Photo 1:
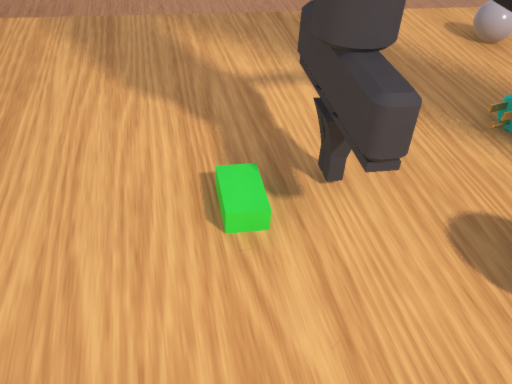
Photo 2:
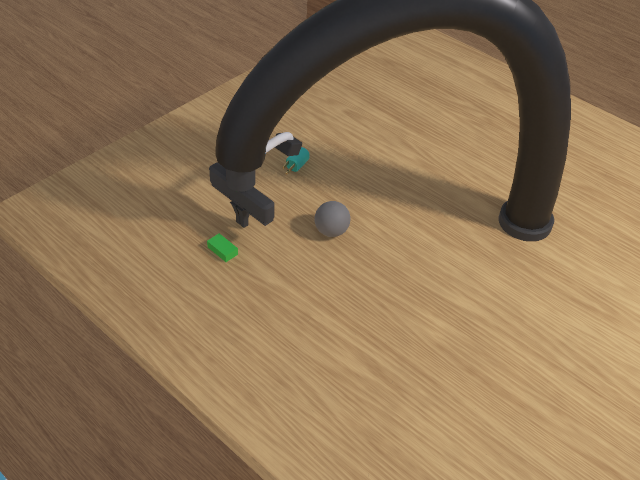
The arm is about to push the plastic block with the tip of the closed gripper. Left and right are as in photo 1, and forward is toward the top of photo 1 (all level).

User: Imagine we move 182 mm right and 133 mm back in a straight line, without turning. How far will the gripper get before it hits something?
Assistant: About 103 mm
